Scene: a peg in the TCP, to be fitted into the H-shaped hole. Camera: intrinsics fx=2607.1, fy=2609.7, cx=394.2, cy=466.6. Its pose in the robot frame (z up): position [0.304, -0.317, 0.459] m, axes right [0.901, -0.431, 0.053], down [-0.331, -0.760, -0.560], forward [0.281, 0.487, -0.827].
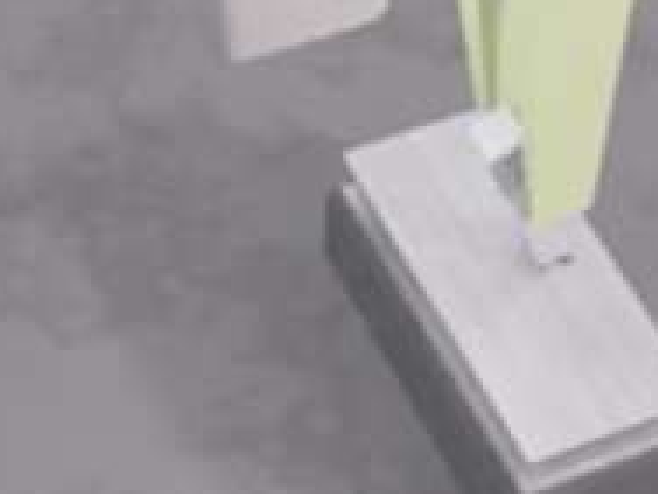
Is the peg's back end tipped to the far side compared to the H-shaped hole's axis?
No
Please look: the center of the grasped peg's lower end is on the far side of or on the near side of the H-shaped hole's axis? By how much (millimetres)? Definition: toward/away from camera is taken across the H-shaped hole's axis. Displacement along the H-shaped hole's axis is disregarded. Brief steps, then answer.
Lower end at (547, 245), H-shaped hole at (550, 255)
Gap along the axis ≈ 2.5 mm
Pushed straight in, it lands at (546, 252)
Its miss has a component of 2.1 px to the far side
Scale that way ≈ 3.36 px/mm
Offset = 2.1 / 3.36 = 0.6 mm
Answer: 0.6 mm to the far side
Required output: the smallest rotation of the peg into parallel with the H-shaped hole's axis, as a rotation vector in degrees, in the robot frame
[1, 20, 0]
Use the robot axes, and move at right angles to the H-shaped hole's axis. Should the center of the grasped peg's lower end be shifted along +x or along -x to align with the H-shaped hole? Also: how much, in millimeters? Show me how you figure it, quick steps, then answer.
Move right ≈ 1.0 mm, along [0.82, -0.57, 0.00]
Move to the far side ≈ -0.6 mm, along [0.57, 0.82, 0.00]
x: 1.0 × 0.82 + -0.6 × 0.57 = 0.5 mm
Answer: 0.5 mm +x
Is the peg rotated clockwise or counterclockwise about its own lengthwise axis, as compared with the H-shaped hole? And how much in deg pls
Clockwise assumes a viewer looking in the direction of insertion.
Can't tell exactly from this view: somewhere between 5 degrees clockwise and 25 degrees counterclockwise. A closer look or another angle would help.
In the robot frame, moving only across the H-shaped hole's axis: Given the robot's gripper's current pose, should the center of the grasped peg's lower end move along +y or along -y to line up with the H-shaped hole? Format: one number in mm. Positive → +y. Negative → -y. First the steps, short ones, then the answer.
Move right ≈ 1.0 mm, along [0.82, -0.57, 0.00]
Move to the far side ≈ -0.6 mm, along [0.57, 0.82, 0.00]
y: 1.0 × -0.57 + -0.6 × 0.82 = -1.1 mm
Answer: -1.1
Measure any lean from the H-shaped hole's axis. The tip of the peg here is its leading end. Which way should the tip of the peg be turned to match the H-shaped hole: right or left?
Left
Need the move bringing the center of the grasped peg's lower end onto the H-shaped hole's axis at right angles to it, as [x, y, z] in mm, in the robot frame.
[0.5, -1.1, 0.0]
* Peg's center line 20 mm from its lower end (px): (528, 201)
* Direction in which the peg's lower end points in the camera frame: [0.27, 0.42, 0.86]
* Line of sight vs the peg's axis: 33 degrees
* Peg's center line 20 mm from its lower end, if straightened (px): (556, 189)
